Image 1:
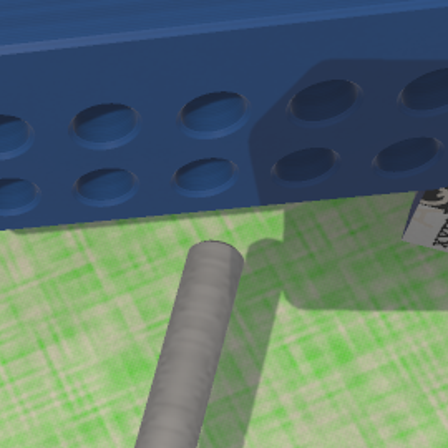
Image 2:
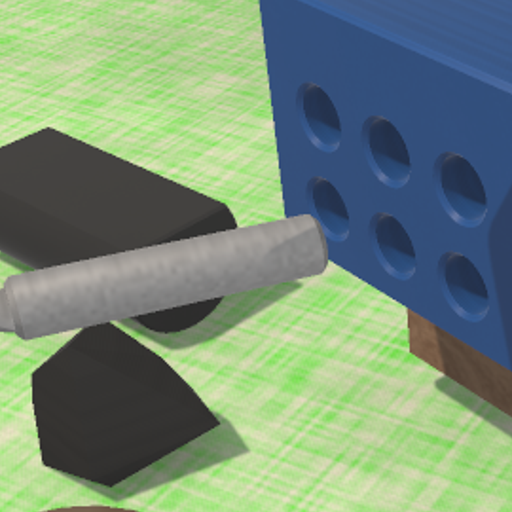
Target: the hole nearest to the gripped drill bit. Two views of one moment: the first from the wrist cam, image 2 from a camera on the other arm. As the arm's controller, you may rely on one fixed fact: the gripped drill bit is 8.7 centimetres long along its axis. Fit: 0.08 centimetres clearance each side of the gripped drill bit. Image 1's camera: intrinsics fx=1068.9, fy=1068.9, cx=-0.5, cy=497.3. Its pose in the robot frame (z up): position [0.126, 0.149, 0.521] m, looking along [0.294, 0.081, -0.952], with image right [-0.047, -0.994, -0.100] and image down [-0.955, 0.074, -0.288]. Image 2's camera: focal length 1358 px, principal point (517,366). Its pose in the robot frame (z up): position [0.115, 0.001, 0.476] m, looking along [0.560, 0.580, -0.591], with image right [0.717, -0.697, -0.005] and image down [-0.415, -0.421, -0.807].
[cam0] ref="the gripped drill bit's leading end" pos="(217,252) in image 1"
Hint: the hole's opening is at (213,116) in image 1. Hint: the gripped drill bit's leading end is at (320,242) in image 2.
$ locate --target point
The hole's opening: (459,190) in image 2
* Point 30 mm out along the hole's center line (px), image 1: (236,298)
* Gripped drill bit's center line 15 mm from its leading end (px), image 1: (192,346)
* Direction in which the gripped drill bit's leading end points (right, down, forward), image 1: [0.28, -0.92, 0.27]
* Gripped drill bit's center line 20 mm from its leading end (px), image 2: (167,275)
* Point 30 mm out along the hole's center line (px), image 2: (283,271)
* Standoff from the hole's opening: 22.7 mm
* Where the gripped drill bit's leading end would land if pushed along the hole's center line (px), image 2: (449,183)
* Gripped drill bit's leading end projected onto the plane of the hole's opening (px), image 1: (200,116)

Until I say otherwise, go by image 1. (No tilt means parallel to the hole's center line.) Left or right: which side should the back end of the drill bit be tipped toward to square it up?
Right

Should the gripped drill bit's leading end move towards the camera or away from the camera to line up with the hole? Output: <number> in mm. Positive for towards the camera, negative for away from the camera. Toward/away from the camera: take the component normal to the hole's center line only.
-0.5

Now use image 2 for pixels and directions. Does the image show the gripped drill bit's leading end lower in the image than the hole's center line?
No

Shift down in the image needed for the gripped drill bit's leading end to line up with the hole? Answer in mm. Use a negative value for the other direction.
1.3

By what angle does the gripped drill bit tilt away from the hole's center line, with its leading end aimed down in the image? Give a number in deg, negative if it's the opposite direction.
12

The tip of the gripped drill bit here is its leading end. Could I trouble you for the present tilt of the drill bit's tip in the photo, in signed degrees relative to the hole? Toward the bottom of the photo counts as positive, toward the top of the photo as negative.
+12°

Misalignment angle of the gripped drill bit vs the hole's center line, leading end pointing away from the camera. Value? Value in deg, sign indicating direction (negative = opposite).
-15

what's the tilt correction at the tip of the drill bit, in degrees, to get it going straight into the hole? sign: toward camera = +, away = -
-15°
